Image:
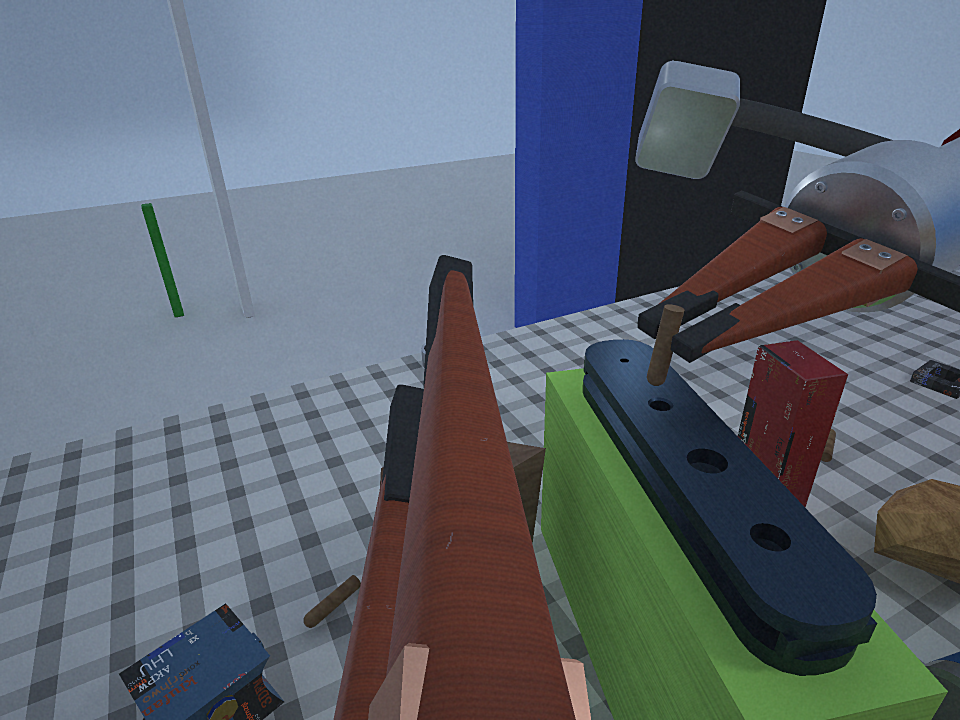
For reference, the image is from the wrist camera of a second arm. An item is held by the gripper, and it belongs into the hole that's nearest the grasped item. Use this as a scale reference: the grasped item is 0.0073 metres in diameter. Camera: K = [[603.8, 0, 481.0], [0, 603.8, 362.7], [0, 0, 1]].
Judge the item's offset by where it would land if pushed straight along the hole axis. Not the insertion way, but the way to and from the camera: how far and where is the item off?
8.6 mm too far from the camera
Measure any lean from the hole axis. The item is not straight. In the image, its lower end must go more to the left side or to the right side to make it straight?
right
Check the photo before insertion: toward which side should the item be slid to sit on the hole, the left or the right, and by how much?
The right, 3.3 mm
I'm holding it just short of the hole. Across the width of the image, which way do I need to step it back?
To the right.
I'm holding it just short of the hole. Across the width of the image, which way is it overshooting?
To the left.
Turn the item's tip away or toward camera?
away
